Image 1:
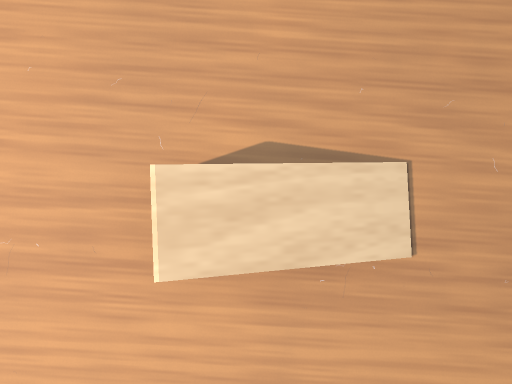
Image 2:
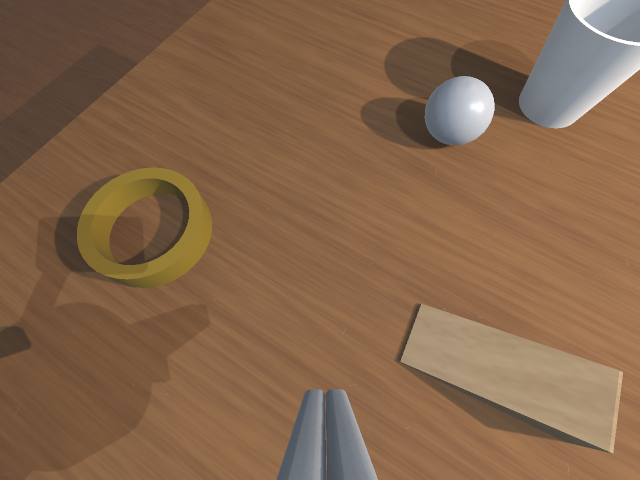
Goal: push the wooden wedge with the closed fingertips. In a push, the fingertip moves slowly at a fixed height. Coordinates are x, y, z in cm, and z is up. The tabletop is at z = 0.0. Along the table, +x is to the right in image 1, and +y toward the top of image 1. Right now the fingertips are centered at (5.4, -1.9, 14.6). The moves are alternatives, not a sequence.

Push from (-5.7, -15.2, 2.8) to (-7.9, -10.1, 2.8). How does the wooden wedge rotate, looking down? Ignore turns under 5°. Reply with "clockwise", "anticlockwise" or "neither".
clockwise

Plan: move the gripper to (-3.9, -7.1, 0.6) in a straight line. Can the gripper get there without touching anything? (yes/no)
no

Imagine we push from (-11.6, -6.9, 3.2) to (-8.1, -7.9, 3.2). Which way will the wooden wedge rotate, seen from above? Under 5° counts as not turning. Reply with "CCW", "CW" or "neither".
neither

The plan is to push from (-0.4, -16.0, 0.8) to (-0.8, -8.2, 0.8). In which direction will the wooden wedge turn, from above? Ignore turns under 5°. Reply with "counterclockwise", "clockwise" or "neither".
counterclockwise

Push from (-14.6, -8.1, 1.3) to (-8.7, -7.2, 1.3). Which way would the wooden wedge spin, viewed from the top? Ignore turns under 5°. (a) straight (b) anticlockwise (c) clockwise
c

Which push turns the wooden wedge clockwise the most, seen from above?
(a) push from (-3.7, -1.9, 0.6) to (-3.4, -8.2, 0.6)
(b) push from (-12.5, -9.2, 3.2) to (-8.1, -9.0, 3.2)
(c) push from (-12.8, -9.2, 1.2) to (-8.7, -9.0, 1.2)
(a)

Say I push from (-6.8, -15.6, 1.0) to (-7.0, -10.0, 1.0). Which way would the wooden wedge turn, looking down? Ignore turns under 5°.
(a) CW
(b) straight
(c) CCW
a

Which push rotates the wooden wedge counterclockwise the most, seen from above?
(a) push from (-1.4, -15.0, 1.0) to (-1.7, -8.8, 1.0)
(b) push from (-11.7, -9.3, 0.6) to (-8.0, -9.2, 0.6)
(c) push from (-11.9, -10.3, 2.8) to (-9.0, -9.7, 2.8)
(a)

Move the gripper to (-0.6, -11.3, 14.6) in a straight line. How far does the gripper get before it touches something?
All the way
